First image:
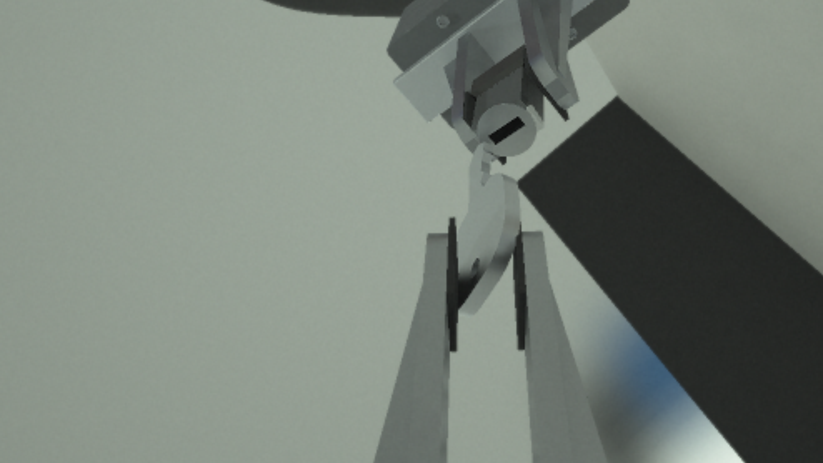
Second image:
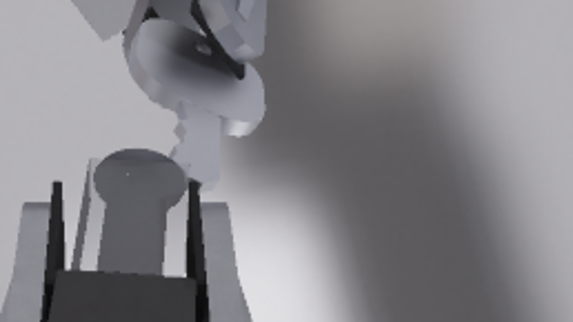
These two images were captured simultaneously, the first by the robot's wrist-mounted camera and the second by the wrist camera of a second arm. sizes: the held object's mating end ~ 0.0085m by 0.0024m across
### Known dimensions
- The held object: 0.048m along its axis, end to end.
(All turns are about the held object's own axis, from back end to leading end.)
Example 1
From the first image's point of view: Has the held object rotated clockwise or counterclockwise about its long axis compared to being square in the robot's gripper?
Clockwise
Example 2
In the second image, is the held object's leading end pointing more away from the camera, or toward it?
Toward
